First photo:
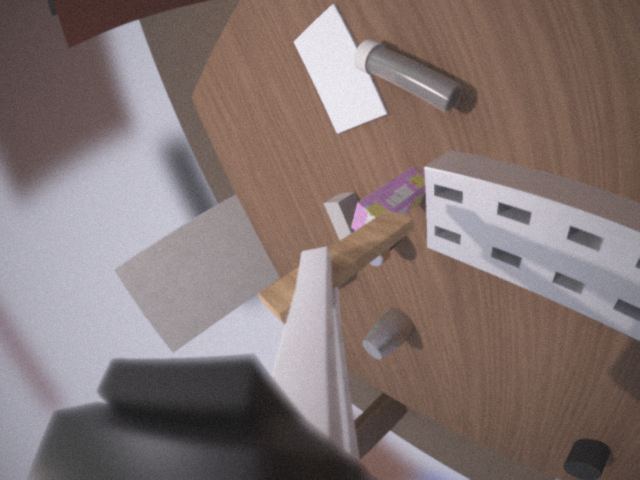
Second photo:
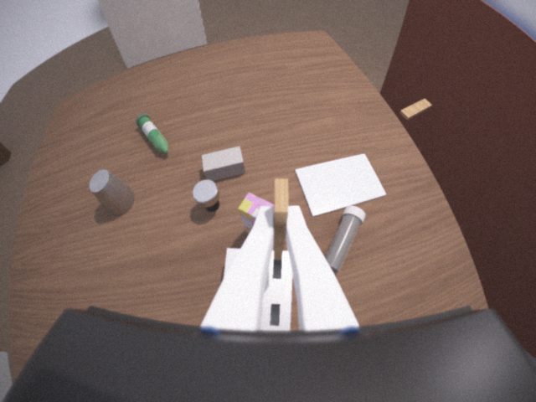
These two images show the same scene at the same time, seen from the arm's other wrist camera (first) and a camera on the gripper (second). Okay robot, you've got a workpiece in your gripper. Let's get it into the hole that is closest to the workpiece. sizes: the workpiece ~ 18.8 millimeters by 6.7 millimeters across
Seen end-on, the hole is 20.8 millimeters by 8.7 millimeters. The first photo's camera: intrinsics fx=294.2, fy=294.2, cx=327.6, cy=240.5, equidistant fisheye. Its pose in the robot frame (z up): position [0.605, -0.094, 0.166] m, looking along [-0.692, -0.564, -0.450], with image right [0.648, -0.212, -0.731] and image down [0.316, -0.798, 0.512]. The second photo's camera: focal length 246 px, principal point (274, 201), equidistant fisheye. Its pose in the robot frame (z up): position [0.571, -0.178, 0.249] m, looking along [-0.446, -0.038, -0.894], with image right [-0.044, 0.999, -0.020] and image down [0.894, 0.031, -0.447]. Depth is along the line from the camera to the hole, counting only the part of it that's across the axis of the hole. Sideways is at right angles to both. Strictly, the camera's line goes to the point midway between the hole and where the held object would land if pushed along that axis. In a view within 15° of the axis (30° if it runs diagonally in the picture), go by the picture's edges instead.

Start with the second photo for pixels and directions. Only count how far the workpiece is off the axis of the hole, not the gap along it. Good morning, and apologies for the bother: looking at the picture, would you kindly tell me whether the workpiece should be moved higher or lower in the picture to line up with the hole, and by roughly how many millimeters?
Lower, by 8.5 mm
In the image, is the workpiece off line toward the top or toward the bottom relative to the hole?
Toward the top
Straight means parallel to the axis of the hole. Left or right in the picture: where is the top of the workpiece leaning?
Right
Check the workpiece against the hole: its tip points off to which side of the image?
Left
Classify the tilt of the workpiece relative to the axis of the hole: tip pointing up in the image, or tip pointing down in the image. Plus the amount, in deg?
down, 2°
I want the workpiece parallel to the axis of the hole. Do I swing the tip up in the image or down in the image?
up
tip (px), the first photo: (400, 219)
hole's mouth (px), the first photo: (448, 193)
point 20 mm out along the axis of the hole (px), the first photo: (431, 207)
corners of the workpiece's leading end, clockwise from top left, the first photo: (387, 209), (413, 218), (414, 229), (388, 220)
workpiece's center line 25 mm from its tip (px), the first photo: (369, 240)
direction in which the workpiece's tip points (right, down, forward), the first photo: [0.76, -0.48, 0.44]
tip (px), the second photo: (277, 248)
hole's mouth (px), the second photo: (277, 268)
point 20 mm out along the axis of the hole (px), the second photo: (277, 263)
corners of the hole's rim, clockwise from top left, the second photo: (273, 257), (282, 257), (281, 279), (272, 278)
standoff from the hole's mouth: 39.5 mm
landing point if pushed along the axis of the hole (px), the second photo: (278, 259)
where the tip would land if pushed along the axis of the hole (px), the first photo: (436, 190)
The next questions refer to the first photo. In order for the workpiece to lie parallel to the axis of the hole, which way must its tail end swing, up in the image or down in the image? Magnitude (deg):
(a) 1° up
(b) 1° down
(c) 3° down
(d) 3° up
c
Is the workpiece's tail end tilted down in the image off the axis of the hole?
no
